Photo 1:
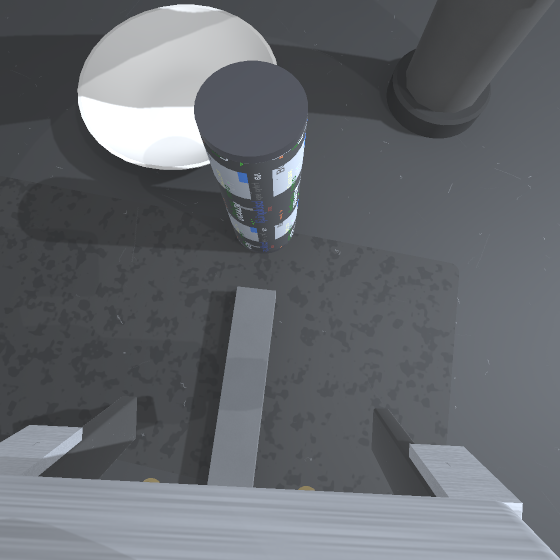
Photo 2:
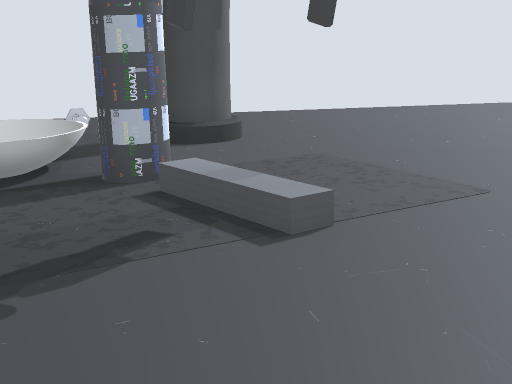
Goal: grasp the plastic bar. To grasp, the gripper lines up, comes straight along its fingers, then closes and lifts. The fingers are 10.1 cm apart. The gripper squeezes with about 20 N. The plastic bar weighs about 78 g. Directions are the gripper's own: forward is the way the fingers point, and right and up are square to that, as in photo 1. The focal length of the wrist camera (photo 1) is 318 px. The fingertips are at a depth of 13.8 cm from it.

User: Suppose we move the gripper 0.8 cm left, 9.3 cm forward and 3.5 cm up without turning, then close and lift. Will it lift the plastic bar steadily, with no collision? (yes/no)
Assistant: no
